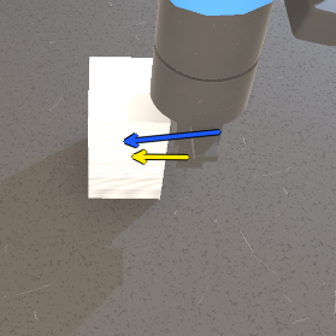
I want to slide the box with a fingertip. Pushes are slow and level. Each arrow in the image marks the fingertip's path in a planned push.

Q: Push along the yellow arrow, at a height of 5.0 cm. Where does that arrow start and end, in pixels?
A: From [187, 157] to [134, 156]

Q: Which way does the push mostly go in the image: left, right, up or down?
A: left

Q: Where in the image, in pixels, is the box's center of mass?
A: [125, 129]

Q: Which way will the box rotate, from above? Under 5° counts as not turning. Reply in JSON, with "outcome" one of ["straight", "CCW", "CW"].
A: {"outcome": "CW"}
